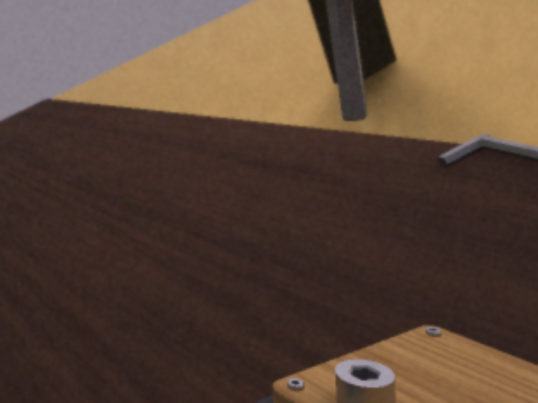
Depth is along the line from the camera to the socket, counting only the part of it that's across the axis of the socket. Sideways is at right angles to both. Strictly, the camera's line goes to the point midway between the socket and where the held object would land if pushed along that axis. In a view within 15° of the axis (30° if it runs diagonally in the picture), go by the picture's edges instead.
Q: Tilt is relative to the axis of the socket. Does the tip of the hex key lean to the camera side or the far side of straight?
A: It leans to the far side, by 5.7°.
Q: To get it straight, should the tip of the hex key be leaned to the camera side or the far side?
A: Lean it 5.7° to the camera side.
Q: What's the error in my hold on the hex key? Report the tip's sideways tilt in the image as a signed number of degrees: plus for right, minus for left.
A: 4.3°
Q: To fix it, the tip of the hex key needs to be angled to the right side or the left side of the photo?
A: It needs to be angled to the left side.
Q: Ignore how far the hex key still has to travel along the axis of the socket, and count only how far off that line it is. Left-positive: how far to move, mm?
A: 1.2 mm
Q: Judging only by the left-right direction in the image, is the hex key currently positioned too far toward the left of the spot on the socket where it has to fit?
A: No
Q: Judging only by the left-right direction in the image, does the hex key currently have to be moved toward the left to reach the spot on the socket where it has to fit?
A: Yes
